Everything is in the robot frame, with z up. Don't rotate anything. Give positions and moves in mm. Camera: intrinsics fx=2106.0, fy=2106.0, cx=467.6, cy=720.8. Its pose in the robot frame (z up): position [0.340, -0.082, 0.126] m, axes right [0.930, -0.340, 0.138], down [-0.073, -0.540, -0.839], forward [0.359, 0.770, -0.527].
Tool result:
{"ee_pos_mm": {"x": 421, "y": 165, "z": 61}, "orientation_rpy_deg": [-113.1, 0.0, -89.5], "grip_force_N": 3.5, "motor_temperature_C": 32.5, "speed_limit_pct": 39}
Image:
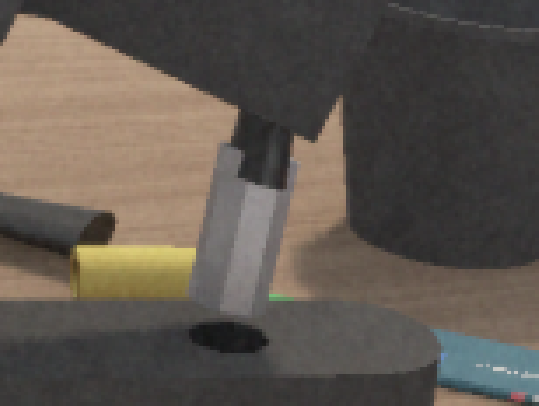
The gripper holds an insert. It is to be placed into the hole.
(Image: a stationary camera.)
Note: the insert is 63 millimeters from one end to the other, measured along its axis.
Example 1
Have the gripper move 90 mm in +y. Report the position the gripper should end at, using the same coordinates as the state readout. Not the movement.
{"x": 421, "y": 255, "z": 61}
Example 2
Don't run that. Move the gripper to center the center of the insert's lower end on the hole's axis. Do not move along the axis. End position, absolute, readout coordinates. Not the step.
{"x": 421, "y": 164, "z": 61}
